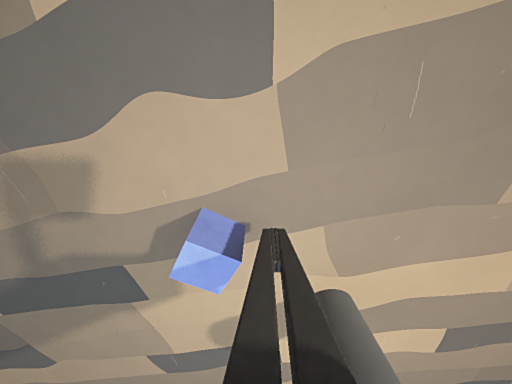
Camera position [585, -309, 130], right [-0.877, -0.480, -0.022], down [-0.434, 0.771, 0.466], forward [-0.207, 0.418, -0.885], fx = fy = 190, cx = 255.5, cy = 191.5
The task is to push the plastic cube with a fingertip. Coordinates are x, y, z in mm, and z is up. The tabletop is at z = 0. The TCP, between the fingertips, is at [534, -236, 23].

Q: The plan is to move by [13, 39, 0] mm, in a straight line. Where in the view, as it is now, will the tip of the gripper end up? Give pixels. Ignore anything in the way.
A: [233, 260]

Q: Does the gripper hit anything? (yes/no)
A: yes

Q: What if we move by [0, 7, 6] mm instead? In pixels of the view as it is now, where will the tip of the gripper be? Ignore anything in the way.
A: [268, 245]

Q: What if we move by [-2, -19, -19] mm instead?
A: [287, 199]

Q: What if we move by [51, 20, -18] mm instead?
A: [203, 209]

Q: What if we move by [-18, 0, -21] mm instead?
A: [290, 224]
